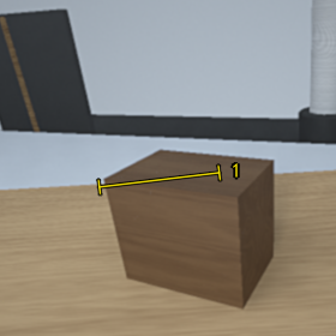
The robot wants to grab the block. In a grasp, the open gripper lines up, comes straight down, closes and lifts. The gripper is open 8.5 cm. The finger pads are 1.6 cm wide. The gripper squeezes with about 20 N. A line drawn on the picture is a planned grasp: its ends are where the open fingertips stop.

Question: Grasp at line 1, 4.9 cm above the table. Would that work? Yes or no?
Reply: No
